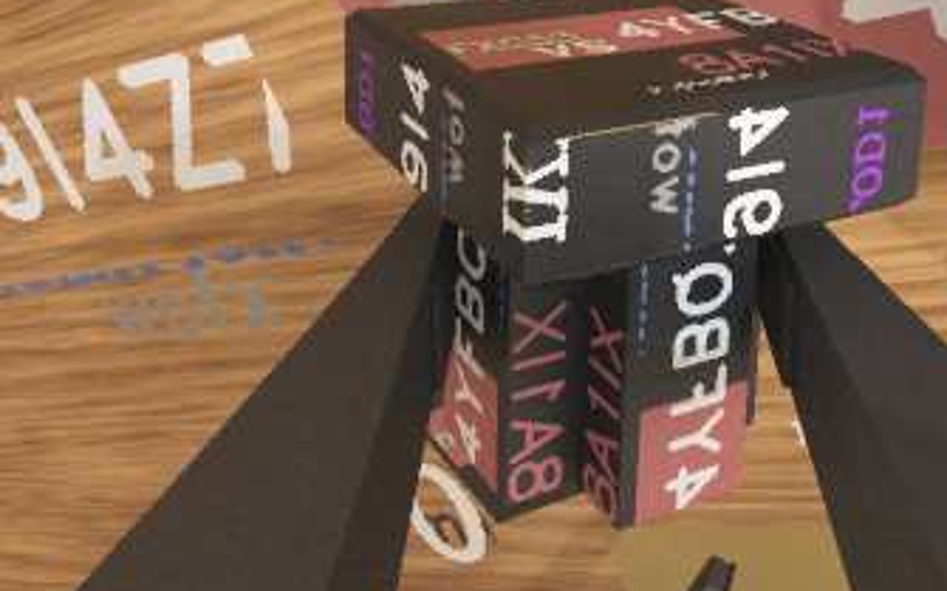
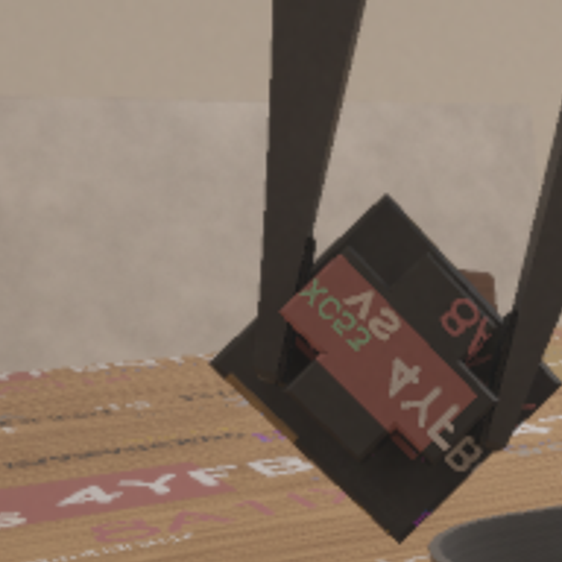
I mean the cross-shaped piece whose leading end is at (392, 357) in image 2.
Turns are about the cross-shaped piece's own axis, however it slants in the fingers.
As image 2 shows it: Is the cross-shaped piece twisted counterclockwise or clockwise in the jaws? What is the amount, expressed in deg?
30° clockwise

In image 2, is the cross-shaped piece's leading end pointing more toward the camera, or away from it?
toward

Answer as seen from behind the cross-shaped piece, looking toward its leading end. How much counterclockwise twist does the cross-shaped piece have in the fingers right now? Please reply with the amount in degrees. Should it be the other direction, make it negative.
+30

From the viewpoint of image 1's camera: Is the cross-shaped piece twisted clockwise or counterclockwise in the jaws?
counterclockwise
